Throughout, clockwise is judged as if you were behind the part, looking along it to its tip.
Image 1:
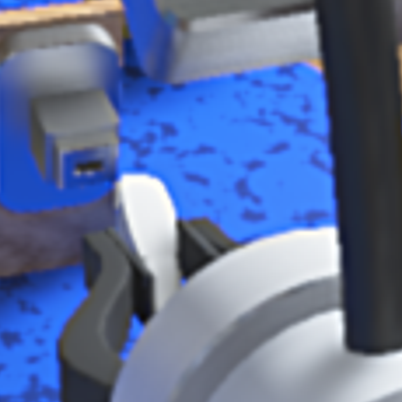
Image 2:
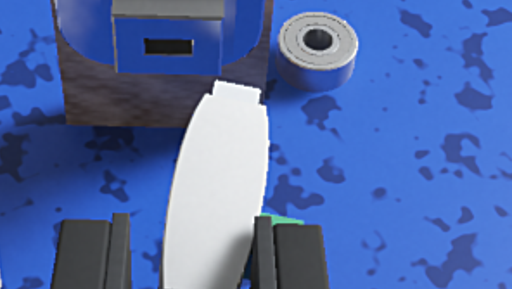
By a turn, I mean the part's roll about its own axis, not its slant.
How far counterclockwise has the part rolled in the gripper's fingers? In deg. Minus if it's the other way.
-5
